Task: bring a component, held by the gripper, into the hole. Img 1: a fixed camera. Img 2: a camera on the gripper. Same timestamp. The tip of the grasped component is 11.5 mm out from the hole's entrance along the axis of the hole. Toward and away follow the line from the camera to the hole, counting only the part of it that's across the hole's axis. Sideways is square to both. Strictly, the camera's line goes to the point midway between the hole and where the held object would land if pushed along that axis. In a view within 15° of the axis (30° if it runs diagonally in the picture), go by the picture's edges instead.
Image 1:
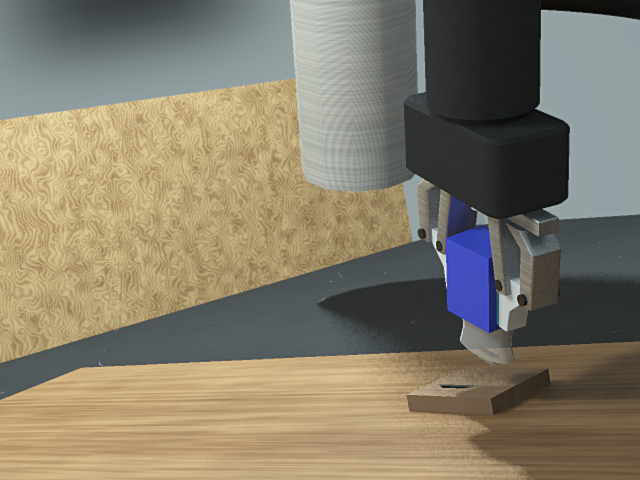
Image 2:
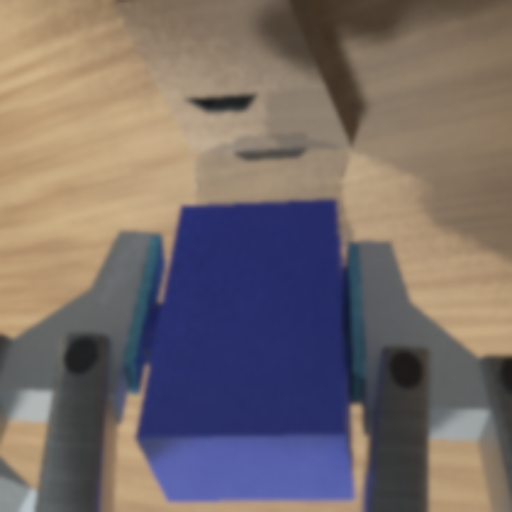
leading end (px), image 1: x=487, y=360
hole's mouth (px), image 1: x=455, y=386
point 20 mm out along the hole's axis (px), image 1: x=448, y=340
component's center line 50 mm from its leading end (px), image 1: x=486, y=250
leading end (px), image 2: x=272, y=137
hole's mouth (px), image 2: x=223, y=104
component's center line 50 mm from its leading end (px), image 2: x=252, y=435
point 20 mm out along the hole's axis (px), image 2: x=180, y=171
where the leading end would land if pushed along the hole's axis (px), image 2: x=292, y=99
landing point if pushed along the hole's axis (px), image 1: x=491, y=387
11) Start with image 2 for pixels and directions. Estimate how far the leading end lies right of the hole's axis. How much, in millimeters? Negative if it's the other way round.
12.7
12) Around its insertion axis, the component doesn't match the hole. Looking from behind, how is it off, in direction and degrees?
Clockwise by 17°
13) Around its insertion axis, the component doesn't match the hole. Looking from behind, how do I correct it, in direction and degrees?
Counter-clockwise by 17°
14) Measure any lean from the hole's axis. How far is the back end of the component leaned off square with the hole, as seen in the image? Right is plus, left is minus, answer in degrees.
18°
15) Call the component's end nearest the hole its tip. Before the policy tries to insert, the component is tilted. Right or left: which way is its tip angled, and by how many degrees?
Left, 18 degrees
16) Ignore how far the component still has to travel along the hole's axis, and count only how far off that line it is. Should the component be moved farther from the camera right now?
Yes
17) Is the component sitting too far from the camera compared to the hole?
No
